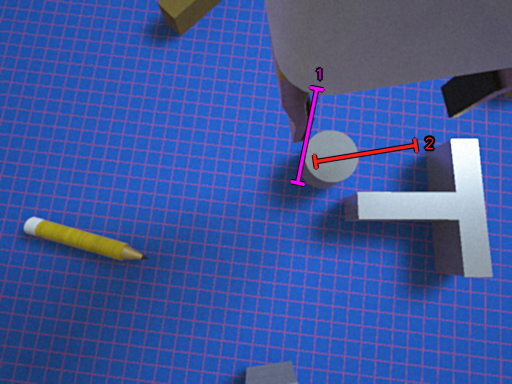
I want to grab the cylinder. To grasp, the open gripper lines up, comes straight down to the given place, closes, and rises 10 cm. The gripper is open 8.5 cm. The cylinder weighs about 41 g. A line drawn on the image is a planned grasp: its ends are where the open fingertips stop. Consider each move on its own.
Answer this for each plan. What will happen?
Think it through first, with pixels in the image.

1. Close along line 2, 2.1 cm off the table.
Open fingertips: (315, 161) and (415, 145)
Way in: a finger hits the cylinder at (318, 169).
Answer: A finger hits the cylinder on the way in.

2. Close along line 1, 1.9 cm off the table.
Open fingertips: (297, 182) and (316, 88)
Way in: clear.
The fingers overlap it by 1.4 cm from their tips.
They meet a corner or a slope.
That's too steep for friction to hold.
Answer: It slips out as the fingers close.
